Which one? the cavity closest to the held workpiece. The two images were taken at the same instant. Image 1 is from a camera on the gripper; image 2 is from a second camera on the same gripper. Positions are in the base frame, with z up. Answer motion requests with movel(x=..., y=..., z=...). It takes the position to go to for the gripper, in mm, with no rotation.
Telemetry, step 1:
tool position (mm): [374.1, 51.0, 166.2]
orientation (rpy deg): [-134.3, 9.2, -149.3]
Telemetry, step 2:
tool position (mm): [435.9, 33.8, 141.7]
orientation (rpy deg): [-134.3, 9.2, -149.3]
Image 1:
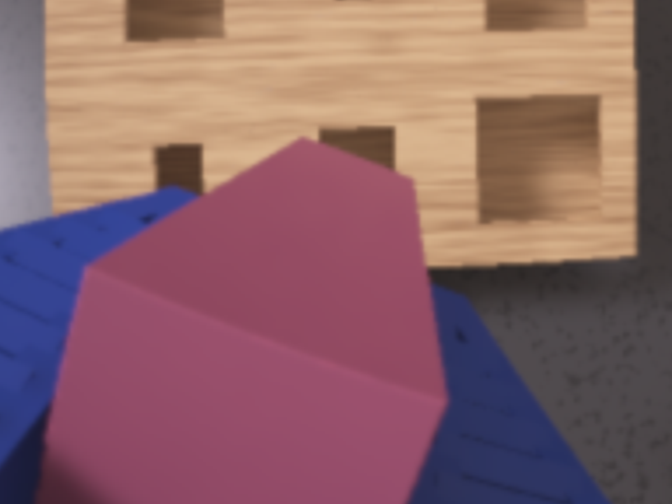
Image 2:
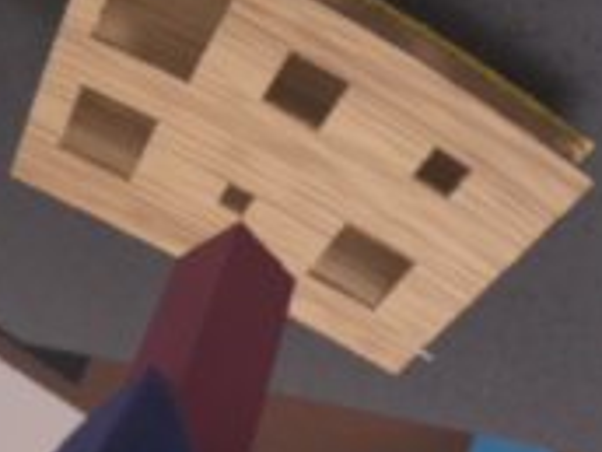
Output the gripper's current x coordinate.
435.9 mm
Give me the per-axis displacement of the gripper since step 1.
[61.8, -17.2, -24.5]
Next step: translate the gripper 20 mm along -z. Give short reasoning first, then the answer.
Now at [435.9, 33.8, 141.7]
Move by [0.0, 0.0, -20.0]
x: 435.9 + 0.0 = 435.9
y: 33.8 + 0.0 = 33.8
z: 141.7 - 20.0 = 121.7
So: movel(x=435.9, y=33.8, z=121.7)
